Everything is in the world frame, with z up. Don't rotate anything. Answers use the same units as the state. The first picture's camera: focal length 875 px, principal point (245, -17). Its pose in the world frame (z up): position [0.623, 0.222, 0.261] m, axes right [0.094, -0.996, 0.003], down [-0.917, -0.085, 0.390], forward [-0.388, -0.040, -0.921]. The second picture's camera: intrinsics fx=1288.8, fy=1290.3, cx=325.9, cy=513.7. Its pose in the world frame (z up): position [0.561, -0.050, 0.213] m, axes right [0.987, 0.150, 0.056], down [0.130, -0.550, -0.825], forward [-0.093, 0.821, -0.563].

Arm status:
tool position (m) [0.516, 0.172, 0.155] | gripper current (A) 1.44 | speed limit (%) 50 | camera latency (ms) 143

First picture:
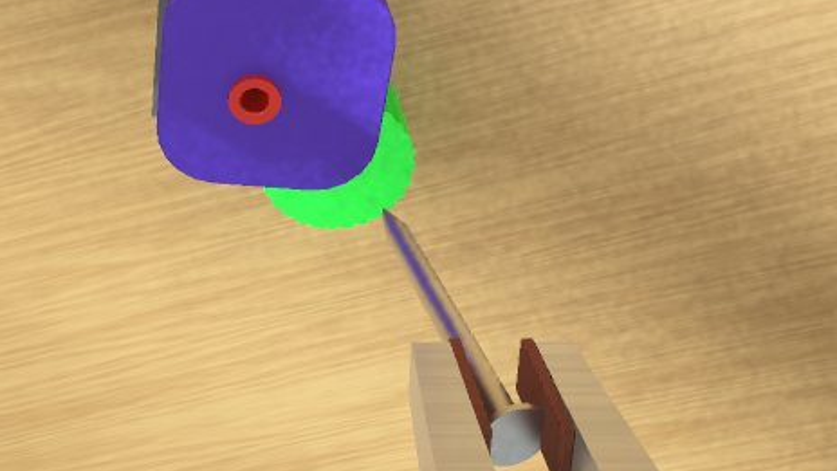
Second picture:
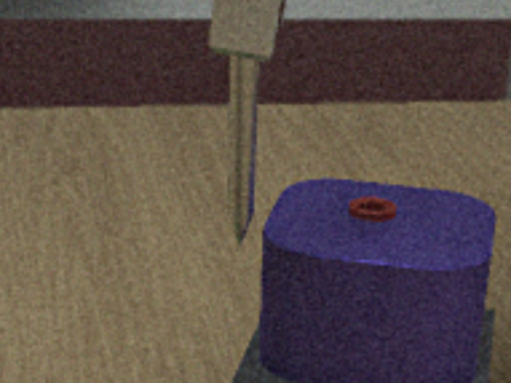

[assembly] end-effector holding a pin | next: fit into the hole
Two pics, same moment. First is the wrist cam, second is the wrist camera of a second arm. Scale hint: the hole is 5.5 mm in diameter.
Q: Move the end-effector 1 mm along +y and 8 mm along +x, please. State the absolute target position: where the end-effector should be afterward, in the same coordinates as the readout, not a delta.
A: [0.524, 0.173, 0.155]
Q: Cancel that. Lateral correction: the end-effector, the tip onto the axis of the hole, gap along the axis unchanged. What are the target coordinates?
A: [0.539, 0.201, 0.155]
